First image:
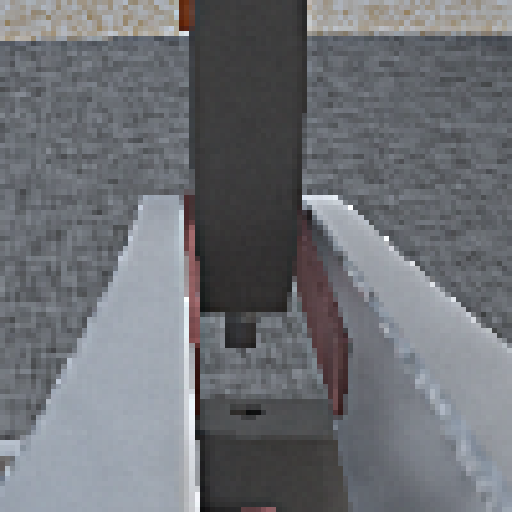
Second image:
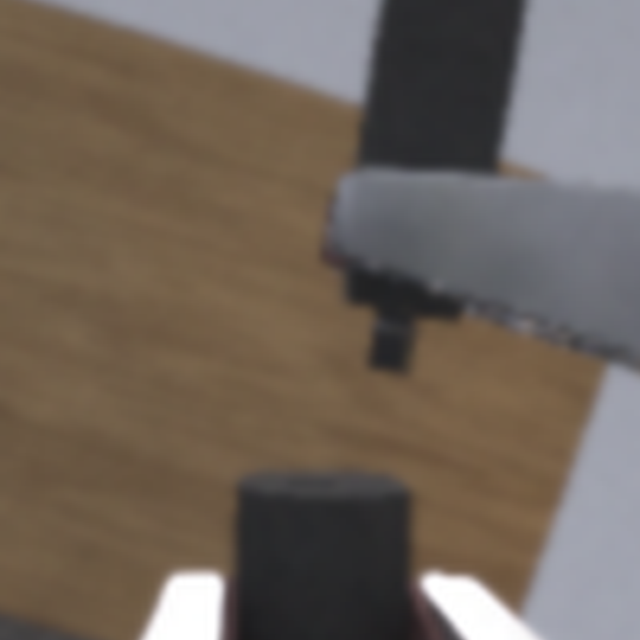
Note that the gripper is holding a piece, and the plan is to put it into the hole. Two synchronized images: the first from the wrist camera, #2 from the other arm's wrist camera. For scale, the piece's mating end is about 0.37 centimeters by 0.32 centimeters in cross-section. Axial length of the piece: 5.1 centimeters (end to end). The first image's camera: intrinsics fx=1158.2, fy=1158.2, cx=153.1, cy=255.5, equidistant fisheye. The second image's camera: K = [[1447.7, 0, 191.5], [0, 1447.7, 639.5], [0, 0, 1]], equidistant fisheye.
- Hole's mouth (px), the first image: [246, 411]
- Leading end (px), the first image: [240, 343]
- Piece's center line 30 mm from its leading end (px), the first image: [245, 56]
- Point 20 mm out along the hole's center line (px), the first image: [249, 233]
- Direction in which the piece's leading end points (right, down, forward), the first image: [0.01, 0.94, 0.33]
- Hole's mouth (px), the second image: [311, 484]
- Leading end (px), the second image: [387, 372]
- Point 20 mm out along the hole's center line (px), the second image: [314, 240]
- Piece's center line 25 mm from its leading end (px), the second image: [439, 72]
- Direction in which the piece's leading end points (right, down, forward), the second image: [-0.16, 0.96, 0.21]
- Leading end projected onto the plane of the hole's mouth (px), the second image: [385, 487]
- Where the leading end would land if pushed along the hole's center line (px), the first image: [239, 428]
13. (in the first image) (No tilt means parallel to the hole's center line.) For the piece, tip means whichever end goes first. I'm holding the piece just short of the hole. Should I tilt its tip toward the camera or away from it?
Toward the camera.
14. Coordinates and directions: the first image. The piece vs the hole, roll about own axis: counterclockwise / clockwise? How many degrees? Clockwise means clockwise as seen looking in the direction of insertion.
Unclear from this view: somewhere between 14.0° clockwise and 23.0° counterclockwise. A closer look or another angle would help.
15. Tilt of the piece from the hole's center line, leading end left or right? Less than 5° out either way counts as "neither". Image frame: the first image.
neither
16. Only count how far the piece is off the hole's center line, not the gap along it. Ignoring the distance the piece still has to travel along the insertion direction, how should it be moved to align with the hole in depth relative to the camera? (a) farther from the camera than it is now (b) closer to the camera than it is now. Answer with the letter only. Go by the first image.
a
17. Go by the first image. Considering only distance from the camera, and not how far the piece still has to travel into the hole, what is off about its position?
It is too close to the camera
